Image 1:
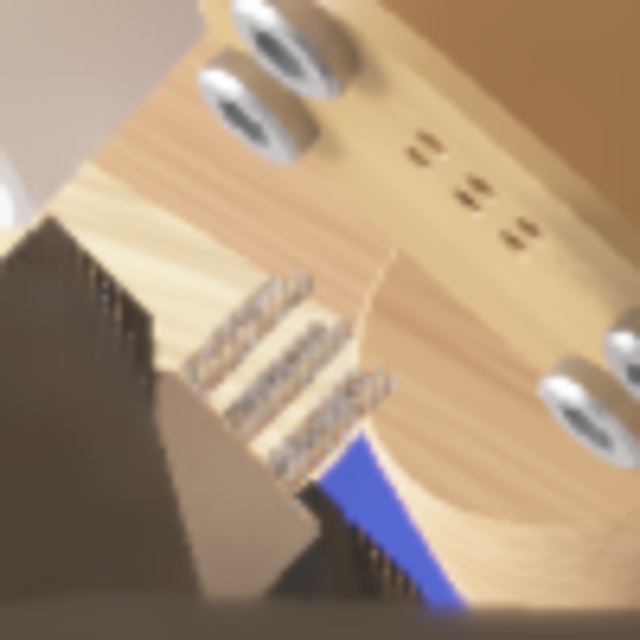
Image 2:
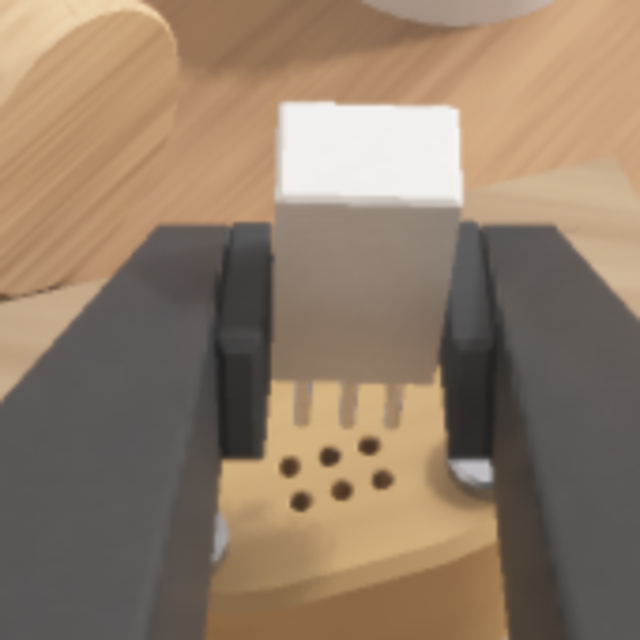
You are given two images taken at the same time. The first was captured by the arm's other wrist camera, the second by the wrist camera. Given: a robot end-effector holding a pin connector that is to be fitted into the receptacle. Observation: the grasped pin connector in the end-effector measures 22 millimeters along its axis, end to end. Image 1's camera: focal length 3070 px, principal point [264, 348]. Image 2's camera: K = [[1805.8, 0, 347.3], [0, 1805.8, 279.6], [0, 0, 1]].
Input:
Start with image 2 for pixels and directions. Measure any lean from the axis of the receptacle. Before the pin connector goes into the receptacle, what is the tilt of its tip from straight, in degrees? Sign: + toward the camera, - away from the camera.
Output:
-1.8°
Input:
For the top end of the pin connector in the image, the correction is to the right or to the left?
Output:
left
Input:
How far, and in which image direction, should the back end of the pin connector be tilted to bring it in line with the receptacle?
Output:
2.9° to the left
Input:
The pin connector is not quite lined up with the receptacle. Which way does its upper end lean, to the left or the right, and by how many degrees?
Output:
To the right, 2.9°
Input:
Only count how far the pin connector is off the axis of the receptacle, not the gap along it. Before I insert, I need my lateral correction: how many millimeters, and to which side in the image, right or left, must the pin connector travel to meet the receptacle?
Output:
0.8 mm, left
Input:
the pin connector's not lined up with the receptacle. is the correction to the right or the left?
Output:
to the left
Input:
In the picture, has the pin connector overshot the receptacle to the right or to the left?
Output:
It has overshot to the right.
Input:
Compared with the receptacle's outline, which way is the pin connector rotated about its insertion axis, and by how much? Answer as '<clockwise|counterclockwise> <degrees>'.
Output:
clockwise 17.2
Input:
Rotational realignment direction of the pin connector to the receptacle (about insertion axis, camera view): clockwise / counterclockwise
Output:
counterclockwise
